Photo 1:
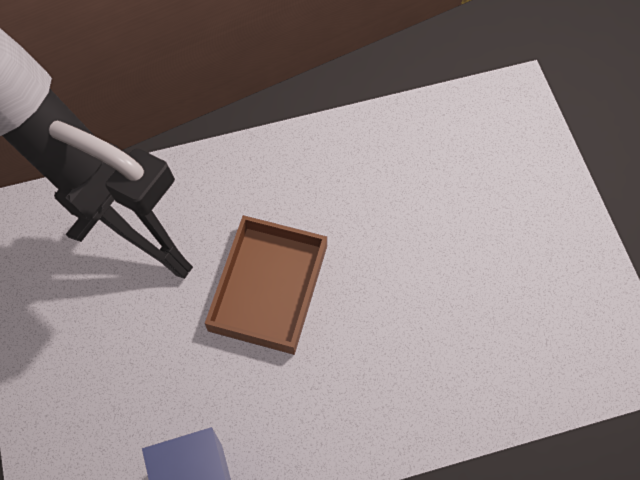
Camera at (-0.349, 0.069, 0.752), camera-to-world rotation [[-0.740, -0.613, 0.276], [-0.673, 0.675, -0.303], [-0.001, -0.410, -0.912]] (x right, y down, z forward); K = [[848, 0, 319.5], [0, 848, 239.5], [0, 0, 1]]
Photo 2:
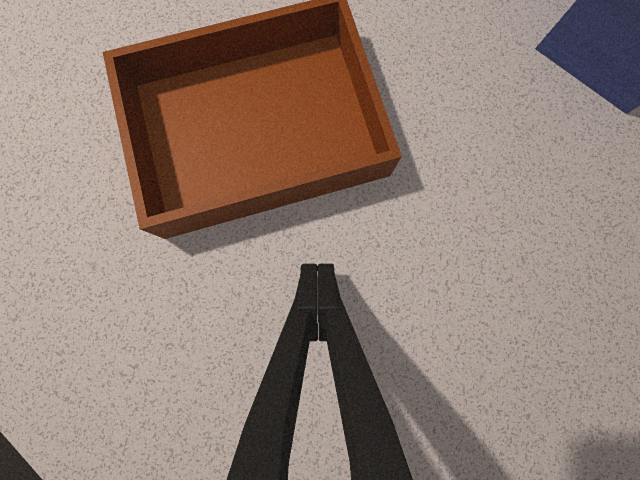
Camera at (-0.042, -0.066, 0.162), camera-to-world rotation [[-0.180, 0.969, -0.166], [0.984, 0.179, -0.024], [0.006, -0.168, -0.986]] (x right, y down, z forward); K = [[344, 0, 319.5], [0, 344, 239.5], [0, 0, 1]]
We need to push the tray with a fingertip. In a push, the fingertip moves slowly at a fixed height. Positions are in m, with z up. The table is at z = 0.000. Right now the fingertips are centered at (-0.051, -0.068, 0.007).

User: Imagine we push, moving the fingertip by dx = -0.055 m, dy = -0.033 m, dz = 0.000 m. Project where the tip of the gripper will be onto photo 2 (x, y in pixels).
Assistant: (269, 151)

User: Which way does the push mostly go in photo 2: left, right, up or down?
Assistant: up

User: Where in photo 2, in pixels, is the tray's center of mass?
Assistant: (255, 121)

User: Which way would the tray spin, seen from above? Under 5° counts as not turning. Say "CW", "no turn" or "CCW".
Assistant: no turn
